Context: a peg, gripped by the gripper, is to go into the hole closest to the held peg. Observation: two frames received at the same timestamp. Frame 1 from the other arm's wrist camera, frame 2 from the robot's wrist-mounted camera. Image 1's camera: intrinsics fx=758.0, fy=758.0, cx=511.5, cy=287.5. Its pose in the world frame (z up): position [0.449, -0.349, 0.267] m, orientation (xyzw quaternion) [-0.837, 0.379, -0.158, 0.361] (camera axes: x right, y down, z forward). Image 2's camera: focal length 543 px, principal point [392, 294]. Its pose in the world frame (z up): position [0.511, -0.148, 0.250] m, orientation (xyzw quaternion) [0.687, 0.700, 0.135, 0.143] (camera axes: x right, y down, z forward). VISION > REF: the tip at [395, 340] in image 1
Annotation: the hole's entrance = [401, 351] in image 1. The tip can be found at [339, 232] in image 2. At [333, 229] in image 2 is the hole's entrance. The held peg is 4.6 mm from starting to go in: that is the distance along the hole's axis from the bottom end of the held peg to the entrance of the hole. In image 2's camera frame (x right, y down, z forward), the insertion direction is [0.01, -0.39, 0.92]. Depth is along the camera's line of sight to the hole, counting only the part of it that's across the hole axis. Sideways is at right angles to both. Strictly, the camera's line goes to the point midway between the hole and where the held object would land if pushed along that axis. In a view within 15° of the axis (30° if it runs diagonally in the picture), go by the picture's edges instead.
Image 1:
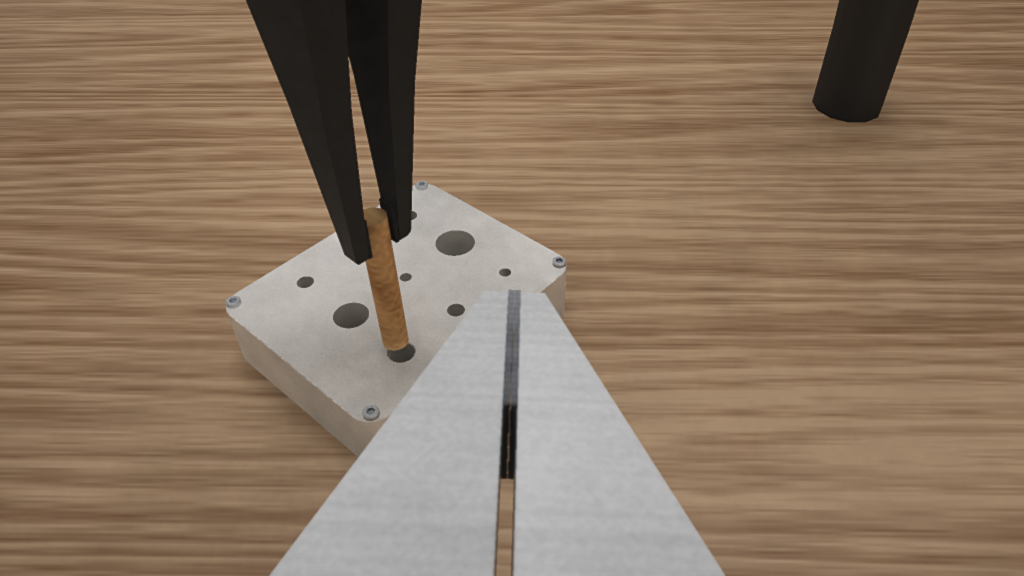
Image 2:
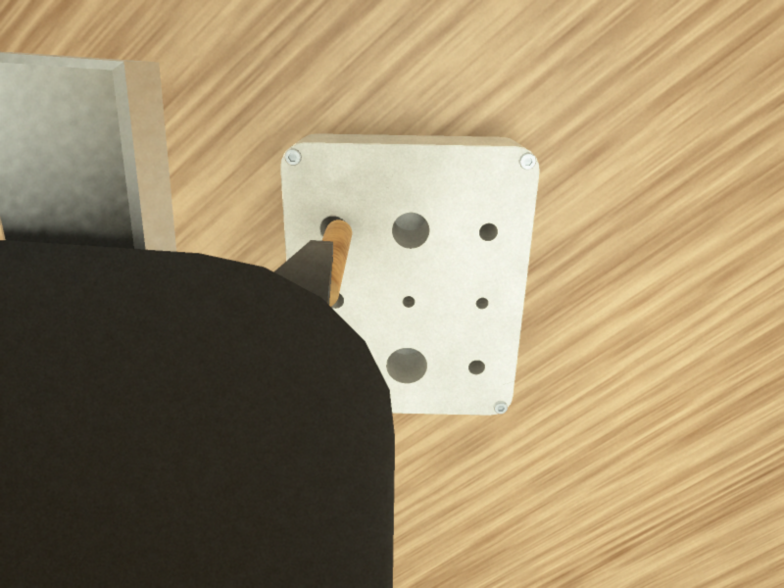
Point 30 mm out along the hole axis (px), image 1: [392, 300]
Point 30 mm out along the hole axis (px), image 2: [323, 251]
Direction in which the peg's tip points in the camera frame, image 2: [-0.01, -0.38, 0.92]
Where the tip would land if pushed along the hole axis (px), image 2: [340, 229]
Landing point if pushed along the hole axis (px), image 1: [397, 348]
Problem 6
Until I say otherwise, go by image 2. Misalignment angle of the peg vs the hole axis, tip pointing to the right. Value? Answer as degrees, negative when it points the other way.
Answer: -1.0
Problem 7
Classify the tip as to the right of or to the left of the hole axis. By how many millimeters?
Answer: 3 mm right
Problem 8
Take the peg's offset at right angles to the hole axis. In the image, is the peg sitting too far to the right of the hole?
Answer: Yes
